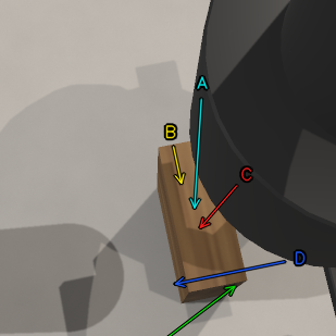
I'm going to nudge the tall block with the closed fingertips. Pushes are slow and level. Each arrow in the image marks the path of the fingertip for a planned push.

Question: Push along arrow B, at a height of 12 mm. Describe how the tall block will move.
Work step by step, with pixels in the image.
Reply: The push goes from [173, 146] to [181, 183].
In the image, it goes mostly down.
The center of mass is at [196, 227]. Projected to the push's height, it's at [193, 236].
The push's line passes through the center of mass.
Pushing down, through the center of mass, slides it with almost no turn.
Answer: It slides along with almost no turn.
